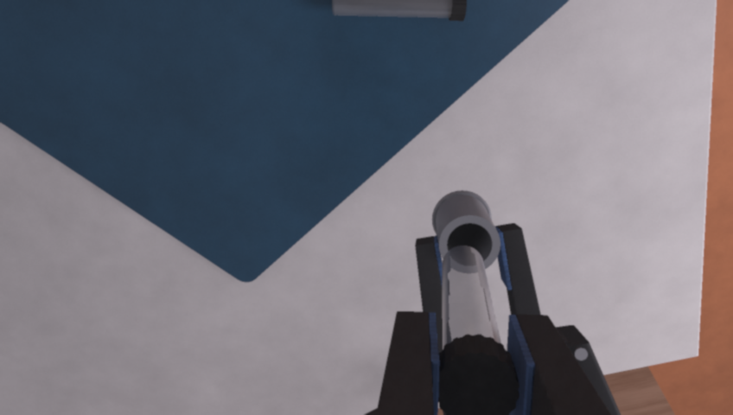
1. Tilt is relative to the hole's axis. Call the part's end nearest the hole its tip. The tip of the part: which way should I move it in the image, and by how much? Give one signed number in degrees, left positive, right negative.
2.4°
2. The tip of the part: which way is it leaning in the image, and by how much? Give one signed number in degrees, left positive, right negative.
-2.4°
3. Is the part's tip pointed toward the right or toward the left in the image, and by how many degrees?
Toward the right, 2.4°
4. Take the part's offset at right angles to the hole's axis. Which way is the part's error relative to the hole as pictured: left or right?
Left
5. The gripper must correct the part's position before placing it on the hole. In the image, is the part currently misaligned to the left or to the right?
To the left
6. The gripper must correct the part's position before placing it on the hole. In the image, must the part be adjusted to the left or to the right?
To the right
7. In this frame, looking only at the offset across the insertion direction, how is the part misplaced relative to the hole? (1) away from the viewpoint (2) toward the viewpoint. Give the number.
2
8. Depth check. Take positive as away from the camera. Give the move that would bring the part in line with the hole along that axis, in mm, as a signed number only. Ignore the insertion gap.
+1
